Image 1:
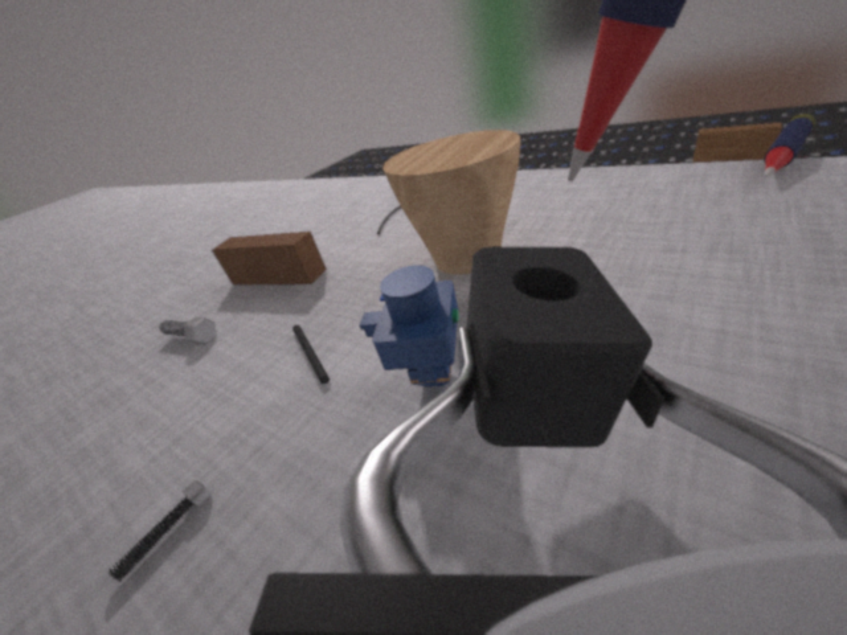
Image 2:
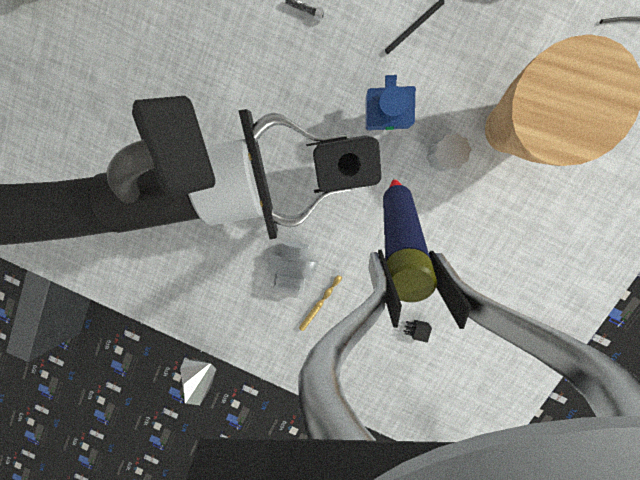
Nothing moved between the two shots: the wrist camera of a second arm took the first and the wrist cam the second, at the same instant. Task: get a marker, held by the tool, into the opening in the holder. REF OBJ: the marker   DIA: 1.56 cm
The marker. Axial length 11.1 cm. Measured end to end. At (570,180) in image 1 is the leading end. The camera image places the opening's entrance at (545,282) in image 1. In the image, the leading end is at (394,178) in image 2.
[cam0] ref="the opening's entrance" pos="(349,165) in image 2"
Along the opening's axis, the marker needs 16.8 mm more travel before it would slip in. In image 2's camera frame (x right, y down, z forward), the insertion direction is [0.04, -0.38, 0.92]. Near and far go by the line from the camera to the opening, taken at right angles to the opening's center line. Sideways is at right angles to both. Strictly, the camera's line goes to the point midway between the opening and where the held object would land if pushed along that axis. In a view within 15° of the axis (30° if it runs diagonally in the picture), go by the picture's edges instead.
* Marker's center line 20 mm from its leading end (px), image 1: (602,101)
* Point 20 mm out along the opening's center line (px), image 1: (563,202)
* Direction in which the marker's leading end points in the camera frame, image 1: [-0.11, 0.69, 0.71]
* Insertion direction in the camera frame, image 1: [0.00, 0.81, 0.59]
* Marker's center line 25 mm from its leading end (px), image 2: (396,191)
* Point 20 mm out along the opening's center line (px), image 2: (351,169)
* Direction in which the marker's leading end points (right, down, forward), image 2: [0.18, -0.49, 0.85]
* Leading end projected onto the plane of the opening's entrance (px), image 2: (389,174)
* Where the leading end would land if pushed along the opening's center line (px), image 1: (557,236)

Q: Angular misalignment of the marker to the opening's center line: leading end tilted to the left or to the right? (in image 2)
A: Right

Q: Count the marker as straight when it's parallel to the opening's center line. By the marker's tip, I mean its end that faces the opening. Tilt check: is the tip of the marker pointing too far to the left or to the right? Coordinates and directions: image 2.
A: right

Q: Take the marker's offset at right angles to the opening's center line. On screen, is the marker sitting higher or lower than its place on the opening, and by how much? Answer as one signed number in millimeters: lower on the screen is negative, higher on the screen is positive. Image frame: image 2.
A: -6.3 mm

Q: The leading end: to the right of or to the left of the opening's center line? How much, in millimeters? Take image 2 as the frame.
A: 28.7 mm right

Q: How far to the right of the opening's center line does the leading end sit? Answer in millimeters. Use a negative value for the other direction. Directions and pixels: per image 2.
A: +28.7

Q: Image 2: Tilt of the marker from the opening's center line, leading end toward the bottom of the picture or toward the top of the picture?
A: Up
